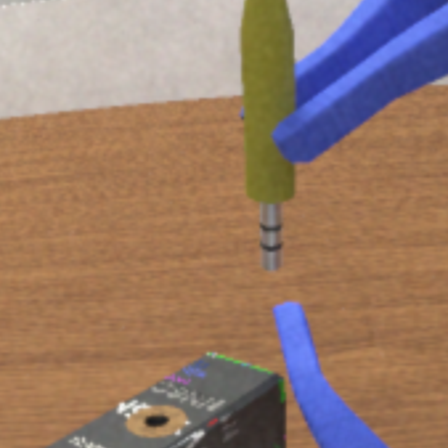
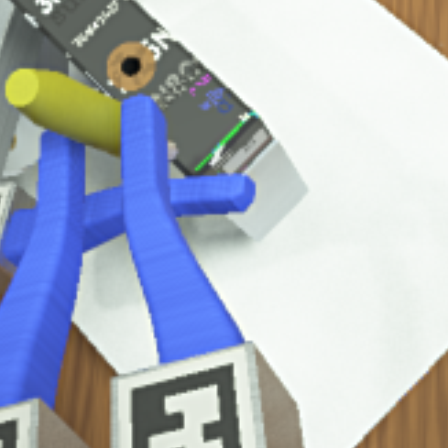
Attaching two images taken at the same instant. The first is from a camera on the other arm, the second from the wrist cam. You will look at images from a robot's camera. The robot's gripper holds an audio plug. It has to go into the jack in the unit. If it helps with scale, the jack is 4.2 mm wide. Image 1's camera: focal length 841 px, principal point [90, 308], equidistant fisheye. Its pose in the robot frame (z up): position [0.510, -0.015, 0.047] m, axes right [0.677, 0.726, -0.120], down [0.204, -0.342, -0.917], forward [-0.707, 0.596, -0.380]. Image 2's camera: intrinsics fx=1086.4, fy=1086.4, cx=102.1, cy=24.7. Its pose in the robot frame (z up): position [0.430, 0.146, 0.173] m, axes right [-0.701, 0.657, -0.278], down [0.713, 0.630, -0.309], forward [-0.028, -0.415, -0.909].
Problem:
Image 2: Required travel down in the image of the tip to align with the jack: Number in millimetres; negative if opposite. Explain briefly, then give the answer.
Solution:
Tip at [168, 152], jack at [131, 66]
Gap along the axis ≈ 19.7 mm
Pushed straight in, it lands at [192, 173]
Its miss has a component of 111.6 px down in the image
Scale that way ≈ 5.15 px/mm
Offset = 111.6 / 5.15 = 21.7 mm
Answer: -21.7
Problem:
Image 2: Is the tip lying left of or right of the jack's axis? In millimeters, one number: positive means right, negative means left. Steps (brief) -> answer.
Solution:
Tip at [168, 152], jack at [131, 66]
Gap along the axis ≈ 19.7 mm
Pushed straight in, it lands at [192, 173]
Its miss has a component of 59.6 px right
Scale that way ≈ 5.16 px/mm
Offset = 59.6 / 5.16 = 11.6 mm
Answer: 11.6
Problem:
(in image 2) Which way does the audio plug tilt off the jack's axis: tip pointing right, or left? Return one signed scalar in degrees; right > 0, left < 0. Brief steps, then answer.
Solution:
Tip at [168, 152]
30 mm back along its center line: [83, 114]
If it were straight, that would be at [122, 109]
The difference has a component of 40.3 px left
At about 6.68 px/mm, that's 40.3 / 6.68 = 6.0 mm
Its upper end leans asin(6.0 / 30) = 12° that way, so its tip points right
Answer: 12
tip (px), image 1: [271, 267]
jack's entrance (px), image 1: [156, 421]
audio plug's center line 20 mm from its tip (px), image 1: [270, 157]
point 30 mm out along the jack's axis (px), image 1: [138, 244]
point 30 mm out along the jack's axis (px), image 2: [85, 17]
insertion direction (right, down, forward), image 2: [0.28, 0.31, 0.91]
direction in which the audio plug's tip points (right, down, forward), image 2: [0.47, 0.28, 0.84]
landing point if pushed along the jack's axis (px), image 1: [275, 373]
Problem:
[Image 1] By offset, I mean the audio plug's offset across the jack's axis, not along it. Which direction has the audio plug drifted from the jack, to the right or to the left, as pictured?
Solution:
It has drifted to the right.
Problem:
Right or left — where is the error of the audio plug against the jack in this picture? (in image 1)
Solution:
Right
